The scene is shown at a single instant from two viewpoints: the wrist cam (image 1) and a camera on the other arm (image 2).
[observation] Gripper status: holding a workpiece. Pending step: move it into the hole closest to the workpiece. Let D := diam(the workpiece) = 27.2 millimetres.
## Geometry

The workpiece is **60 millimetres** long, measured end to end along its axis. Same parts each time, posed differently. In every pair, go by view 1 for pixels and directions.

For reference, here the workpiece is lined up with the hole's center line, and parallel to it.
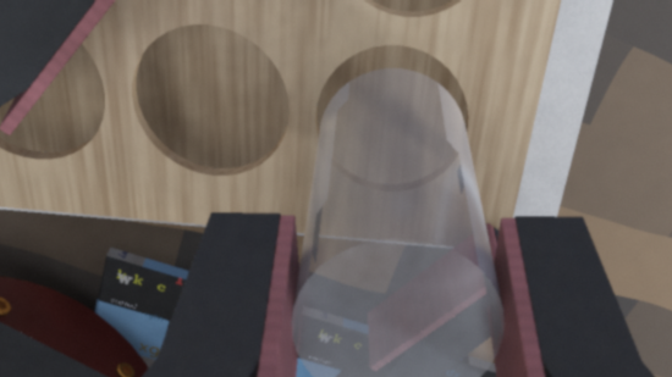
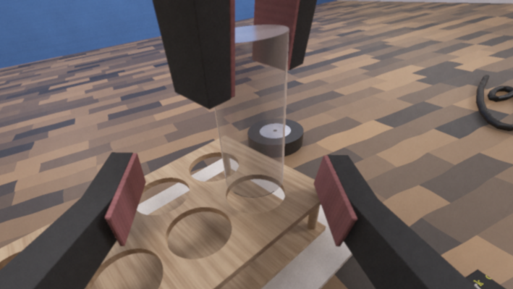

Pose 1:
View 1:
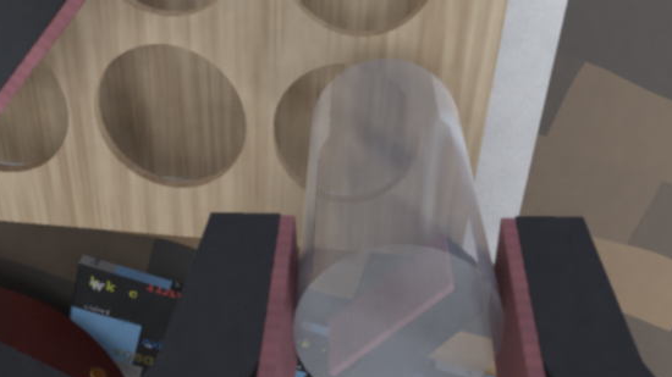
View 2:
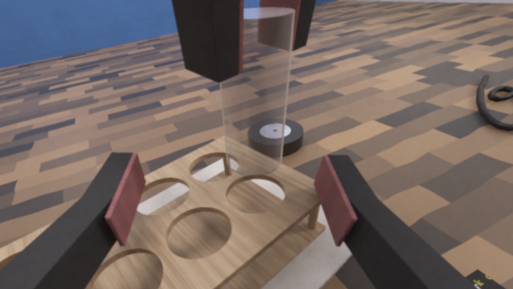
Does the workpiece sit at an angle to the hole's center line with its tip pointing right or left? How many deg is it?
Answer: left, 2°
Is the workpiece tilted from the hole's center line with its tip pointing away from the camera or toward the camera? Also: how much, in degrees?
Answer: toward, 2°
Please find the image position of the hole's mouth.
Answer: (345, 137)

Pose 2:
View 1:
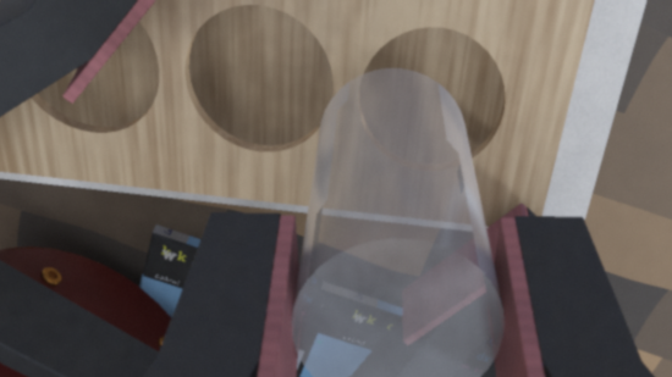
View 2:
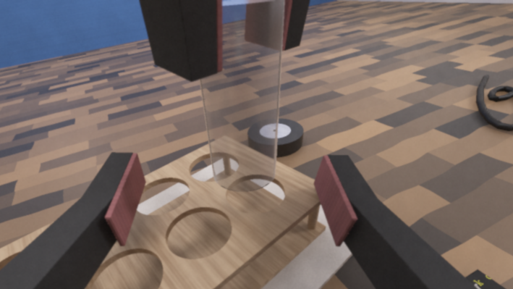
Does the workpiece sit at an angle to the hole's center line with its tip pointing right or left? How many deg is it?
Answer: left, 3°
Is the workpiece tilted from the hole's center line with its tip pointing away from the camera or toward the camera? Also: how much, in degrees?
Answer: 0°
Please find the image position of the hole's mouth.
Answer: (431, 102)
